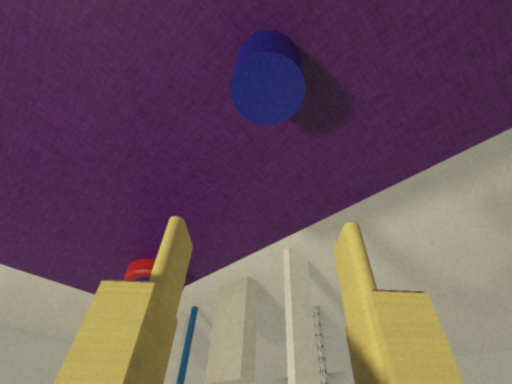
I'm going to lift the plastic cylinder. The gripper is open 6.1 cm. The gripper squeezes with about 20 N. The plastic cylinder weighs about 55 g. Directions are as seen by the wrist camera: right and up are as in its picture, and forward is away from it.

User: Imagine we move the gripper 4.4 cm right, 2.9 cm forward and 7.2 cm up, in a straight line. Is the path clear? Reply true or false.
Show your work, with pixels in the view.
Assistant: Path of the gripper's tip: [262, 235] to [346, 88]
Height above the table: 12.9 cm to 5.5 cm
Nothing is in the way.
Answer: true

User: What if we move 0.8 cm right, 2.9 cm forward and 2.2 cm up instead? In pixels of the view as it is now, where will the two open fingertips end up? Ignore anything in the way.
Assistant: [218, 181] and [335, 184]

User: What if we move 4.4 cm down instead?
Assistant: [189, 339] and [337, 346]

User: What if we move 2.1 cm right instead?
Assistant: [239, 232] and [388, 237]

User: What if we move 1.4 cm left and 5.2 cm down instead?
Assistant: [155, 357] and [302, 364]
